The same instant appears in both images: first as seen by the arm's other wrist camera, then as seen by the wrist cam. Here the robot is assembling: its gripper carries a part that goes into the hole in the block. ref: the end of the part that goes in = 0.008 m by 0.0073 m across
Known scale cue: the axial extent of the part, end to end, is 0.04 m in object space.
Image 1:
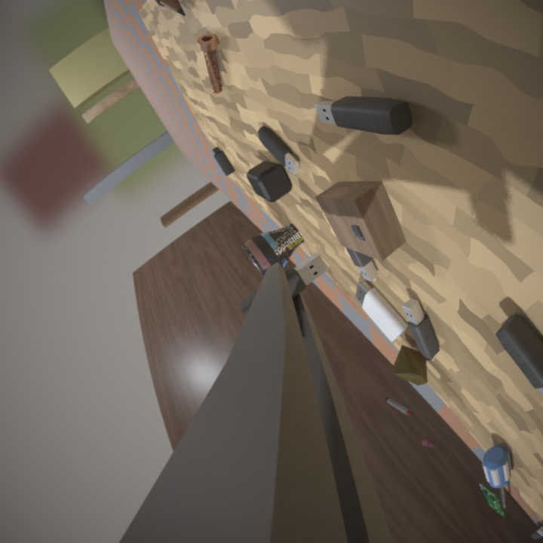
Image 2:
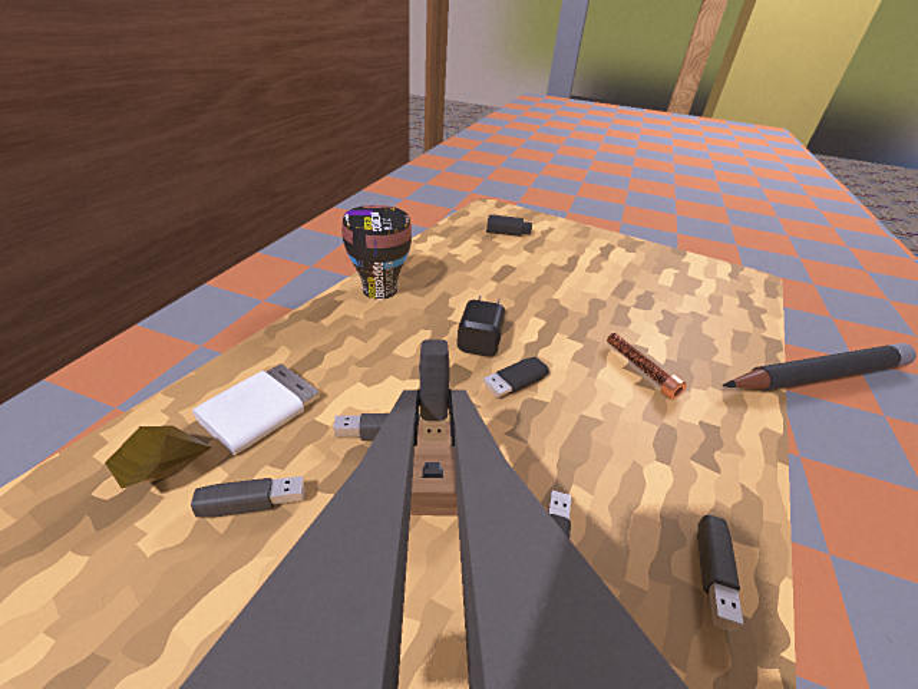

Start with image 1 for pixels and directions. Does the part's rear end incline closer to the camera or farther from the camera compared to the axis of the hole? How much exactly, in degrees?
Farther, 5 degrees

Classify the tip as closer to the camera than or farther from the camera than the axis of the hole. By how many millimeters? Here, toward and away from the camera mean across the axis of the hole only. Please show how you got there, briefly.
Image 1: tip at (321, 259), hole at (357, 232)
Image 2: tip at (434, 434), hole at (432, 470)
Let g be the gap along the axis, d the offset away from image 1's camera, and s the offset downward in image 1
s ≈ 0.1 mm
In image 1 it looks 19.9 mm out along the axis: 0.92 g + 0.4 d = 19.9
In image 2 it looks -0.1 mm across the axis (right is positive): -0.47 d - 0.88 s = -0.1
Solving: g = 21.6 mm, d = 0.0 mm
Answer: 0.0 mm

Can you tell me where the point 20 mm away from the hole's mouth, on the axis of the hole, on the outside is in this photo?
(323, 257)

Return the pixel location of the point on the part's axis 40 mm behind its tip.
(246, 313)

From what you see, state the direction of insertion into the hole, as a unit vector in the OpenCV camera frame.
[0.81, -0.58, 0.08]

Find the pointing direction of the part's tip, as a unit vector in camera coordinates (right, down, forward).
[0.81, -0.58, -0.01]

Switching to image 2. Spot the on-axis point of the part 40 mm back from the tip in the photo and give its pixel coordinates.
(434, 347)

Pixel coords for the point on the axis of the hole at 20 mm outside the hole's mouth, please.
(434, 437)

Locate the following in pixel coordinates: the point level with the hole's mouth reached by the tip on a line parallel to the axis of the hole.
(432, 469)

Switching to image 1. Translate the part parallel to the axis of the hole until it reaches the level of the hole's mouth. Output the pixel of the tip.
(357, 232)
